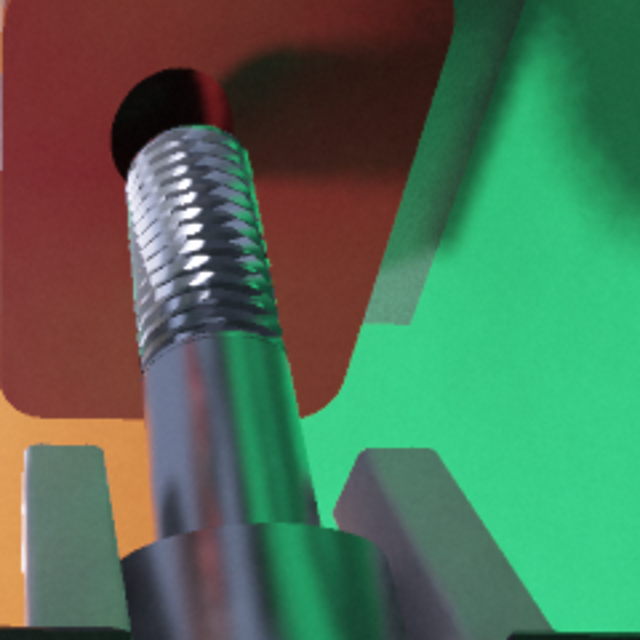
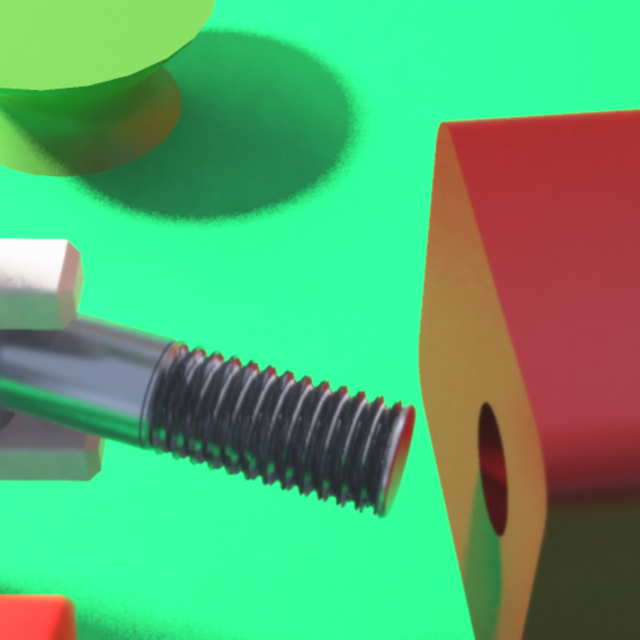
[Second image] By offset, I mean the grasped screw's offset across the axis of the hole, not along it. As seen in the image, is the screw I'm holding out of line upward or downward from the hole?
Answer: upward
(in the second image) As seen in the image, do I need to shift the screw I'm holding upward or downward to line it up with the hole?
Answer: downward
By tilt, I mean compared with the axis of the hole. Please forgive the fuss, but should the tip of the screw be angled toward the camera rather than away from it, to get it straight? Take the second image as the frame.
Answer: No
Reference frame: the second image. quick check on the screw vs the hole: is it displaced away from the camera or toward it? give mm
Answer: away from the camera, 1.5 mm
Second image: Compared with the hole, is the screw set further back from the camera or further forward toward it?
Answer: Further back
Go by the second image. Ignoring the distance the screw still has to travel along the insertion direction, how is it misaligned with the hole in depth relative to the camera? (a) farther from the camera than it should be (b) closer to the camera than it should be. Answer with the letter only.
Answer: a
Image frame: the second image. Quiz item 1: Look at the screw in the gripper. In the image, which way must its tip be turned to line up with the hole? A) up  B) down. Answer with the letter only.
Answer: A
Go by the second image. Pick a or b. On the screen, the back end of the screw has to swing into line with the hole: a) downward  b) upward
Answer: a
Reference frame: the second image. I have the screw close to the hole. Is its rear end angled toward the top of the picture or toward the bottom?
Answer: Top
